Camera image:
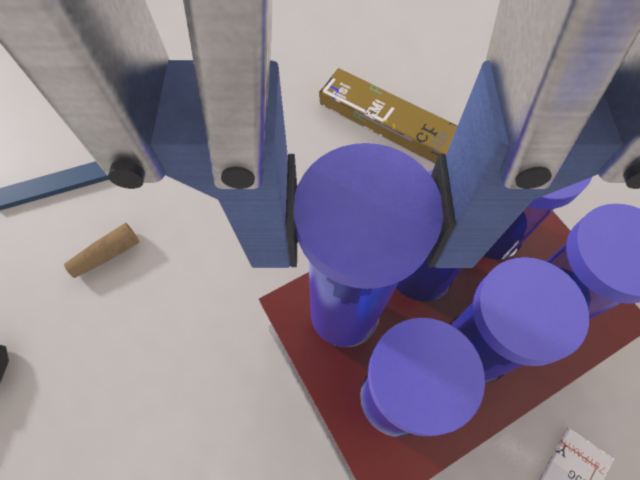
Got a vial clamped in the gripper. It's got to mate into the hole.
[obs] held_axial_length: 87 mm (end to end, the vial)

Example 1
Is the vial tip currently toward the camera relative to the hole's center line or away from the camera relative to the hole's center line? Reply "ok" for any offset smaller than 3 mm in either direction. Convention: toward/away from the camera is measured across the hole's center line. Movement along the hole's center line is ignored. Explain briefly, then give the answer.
Tip at (343,314), hole at (345,313)
Gap along the axis ≈ 2.2 mm
Pushed straight in, it lands at (342,316)
Its miss has a component of 3.3 px toward the camera
Scale that way ≈ 2.71 px/mm
Offset = 3.3 / 2.71 = 1.2 mm
Final answer: ok
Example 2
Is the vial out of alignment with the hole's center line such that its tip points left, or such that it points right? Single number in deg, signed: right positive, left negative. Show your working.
Tip at (343,314)
50 mm back along its center line: (353,270)
If it were straight, that would be at (352,260)
The difference has a component of 2.7 px right
At about 3.9 px/mm, that's 2.7 / 3.9 = 0.7 mm
Its rear end leans asin(0.7 / 50) = 1° that way, so its tip points left
Final answer: -1
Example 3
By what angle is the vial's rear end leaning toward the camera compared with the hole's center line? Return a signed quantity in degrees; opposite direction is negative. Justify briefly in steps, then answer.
If it were straight, the vial would be seen about 16° from end-on
It's seen about 13° from end-on
Its rear end leans 16 - 13 = 3° toward the camera, so its tip points away from the camera
Final answer: 3
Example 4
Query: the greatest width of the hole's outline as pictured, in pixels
68 px
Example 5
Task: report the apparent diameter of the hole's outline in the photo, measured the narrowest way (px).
65 px
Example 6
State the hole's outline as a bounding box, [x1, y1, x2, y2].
[311, 281, 379, 346]
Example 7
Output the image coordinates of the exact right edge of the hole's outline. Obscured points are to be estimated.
(379,319)
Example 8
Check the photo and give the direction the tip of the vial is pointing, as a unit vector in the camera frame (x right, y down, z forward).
[-0.01, 0.37, 0.93]
